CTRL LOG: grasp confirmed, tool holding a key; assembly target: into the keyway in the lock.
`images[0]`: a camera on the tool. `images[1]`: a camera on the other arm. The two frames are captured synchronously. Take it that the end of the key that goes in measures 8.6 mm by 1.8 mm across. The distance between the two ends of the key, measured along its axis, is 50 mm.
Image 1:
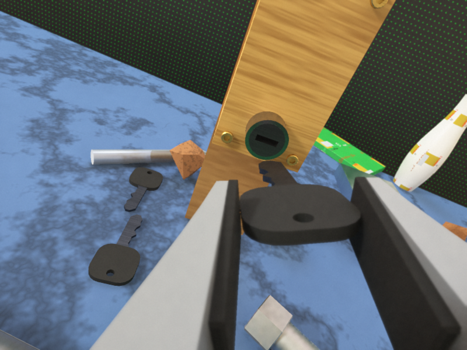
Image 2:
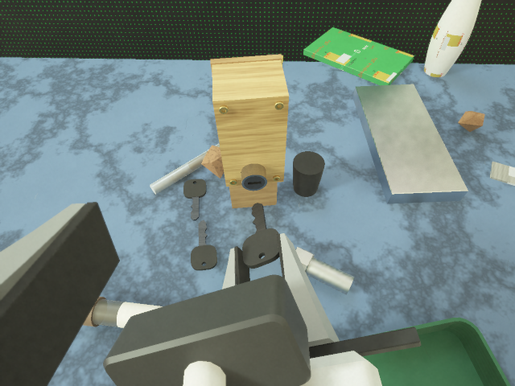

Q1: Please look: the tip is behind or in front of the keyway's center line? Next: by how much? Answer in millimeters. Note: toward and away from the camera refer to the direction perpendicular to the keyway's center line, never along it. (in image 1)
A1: 0.5 mm behind
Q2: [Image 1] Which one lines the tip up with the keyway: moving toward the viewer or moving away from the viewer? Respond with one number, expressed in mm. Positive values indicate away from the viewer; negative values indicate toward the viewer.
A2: -0.5
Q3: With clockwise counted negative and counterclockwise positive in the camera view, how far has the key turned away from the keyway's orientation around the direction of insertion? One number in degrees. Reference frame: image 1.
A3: +23°
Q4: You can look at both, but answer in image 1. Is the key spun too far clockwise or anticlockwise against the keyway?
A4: anticlockwise
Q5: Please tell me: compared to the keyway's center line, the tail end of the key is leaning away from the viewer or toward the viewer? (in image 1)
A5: toward
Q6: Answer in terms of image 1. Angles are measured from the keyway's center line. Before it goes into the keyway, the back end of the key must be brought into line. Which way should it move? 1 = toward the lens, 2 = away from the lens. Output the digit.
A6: 2
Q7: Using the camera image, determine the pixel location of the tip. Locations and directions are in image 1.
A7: (267, 163)
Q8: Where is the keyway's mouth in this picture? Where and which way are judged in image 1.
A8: (266, 140)
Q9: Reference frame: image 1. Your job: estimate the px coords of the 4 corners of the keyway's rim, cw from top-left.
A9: (257, 134), (278, 141), (276, 147), (254, 139)
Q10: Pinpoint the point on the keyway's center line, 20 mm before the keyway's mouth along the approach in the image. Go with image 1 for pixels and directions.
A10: (269, 165)
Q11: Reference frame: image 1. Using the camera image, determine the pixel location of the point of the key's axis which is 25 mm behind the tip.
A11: (281, 187)
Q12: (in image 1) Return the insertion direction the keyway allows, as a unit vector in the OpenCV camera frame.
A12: [0.06, -0.54, 0.84]
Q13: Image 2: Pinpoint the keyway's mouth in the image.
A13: (254, 183)
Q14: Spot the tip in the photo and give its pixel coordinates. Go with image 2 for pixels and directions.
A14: (256, 204)
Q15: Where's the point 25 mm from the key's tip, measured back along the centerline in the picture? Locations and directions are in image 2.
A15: (259, 230)
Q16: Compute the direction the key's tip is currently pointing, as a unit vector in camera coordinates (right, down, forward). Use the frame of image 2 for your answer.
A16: [-0.09, -0.61, 0.79]
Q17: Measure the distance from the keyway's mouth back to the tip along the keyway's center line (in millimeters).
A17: 17.4
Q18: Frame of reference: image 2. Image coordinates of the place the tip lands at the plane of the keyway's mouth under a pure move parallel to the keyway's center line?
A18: (254, 183)
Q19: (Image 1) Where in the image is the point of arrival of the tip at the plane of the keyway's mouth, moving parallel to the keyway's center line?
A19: (265, 142)
